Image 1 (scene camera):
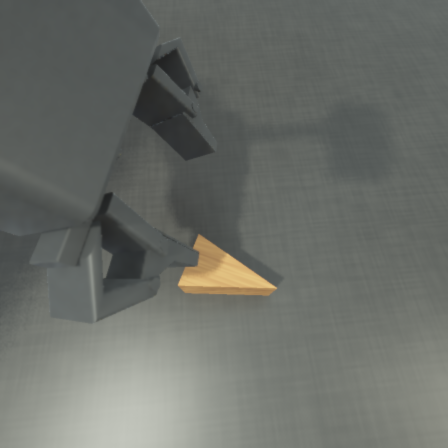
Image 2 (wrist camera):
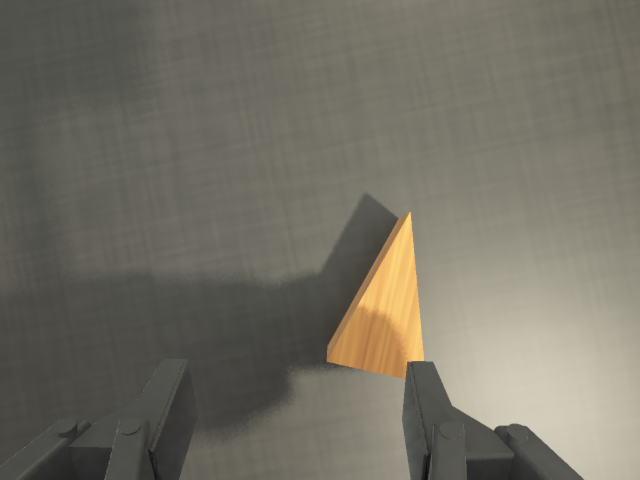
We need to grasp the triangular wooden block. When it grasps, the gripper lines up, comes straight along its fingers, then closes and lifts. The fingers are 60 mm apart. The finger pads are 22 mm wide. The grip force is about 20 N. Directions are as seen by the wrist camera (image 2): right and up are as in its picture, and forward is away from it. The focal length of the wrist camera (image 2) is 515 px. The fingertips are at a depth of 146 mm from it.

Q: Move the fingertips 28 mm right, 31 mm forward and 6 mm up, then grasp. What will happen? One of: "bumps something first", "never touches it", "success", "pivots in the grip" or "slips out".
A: success

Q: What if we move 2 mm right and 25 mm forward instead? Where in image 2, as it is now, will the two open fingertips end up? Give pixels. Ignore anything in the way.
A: [216, 367] and [396, 369]

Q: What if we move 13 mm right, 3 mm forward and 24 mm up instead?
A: [239, 302] and [446, 304]
